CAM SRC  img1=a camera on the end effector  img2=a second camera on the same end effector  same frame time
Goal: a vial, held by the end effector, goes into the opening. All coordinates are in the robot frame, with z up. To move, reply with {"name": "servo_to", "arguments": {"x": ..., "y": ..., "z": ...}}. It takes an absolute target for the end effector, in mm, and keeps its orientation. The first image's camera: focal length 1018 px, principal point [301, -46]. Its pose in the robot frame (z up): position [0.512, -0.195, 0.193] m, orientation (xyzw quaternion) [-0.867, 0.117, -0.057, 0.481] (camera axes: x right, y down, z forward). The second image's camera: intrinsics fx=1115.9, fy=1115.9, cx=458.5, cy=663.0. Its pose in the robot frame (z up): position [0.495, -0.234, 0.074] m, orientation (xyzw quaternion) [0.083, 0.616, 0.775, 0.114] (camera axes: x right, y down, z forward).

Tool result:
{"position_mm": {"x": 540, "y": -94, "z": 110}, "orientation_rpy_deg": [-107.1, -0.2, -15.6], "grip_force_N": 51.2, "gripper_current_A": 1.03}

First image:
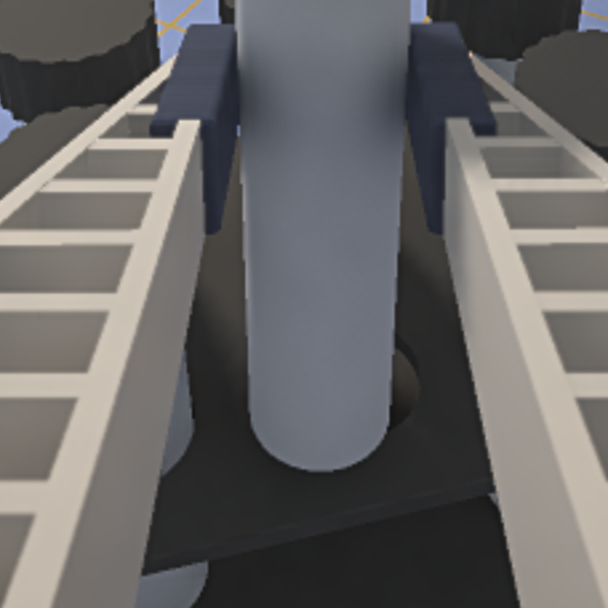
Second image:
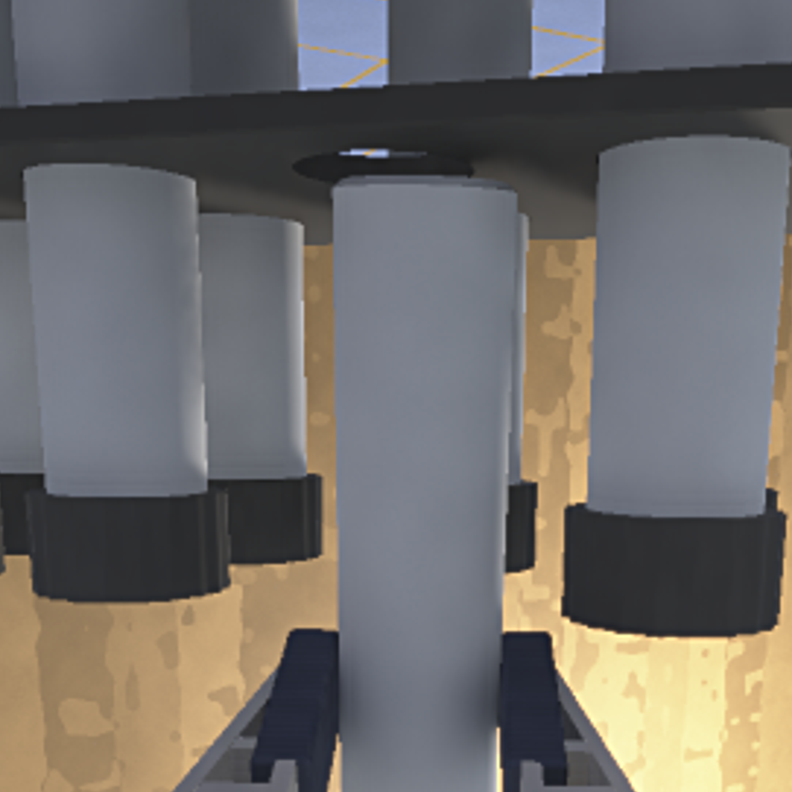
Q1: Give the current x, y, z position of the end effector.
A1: {"x": 540, "y": -94, "z": 110}
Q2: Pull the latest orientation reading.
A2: [-107.1, -0.2, -15.6]
